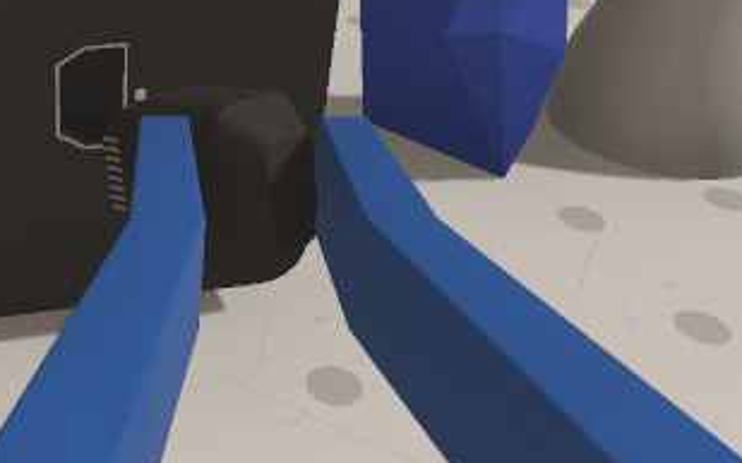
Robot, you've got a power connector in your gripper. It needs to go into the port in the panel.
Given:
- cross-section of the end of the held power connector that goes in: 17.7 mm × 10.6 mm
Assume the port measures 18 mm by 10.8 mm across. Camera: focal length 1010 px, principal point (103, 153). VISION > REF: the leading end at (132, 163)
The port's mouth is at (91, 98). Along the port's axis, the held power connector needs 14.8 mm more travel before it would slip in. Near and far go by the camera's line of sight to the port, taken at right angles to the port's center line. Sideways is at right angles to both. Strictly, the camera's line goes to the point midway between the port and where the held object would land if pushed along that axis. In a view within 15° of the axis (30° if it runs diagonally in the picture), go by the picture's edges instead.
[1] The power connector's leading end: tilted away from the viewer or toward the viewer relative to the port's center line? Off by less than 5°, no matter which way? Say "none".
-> away

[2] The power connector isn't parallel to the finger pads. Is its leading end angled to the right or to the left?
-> left

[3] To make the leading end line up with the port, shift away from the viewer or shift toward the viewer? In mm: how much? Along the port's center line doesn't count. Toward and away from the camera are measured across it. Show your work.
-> Leading end at (132, 163), port at (91, 98)
Gap along the axis ≈ 14.8 mm
Pushed straight in, it lands at (112, 118)
Its miss has a component of 26.4 px away from the viewer
Scale that way ≈ 5.2 px/mm
Offset = 26.4 / 5.2 = 5.1 mm
So: 5.1 mm toward

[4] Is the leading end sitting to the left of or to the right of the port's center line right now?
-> right

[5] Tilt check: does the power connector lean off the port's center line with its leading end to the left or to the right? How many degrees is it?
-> 31° left

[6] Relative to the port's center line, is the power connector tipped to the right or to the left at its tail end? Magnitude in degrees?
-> 31° right

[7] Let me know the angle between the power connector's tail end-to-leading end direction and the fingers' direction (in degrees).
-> 41

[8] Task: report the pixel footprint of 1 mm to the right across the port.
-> 6.1

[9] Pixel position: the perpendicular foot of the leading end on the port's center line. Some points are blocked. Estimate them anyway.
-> (110, 142)

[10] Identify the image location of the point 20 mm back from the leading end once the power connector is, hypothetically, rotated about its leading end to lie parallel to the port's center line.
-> (166, 236)
